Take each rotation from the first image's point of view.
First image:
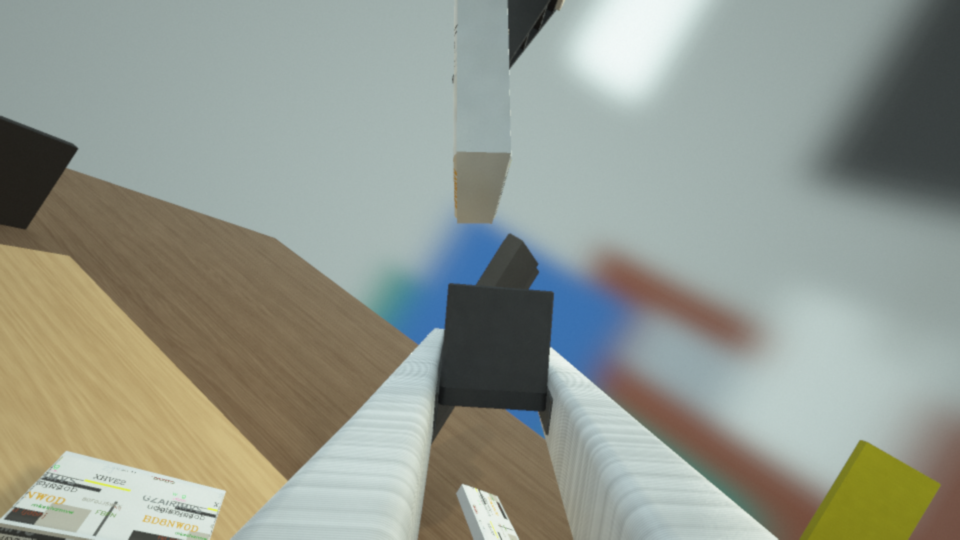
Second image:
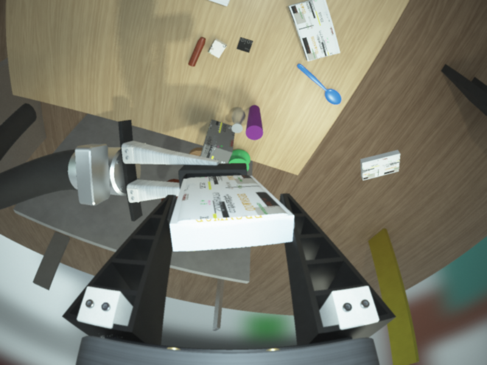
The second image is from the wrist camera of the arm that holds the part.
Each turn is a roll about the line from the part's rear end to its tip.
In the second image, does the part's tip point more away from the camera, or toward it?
Away
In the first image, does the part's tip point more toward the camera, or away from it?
Toward
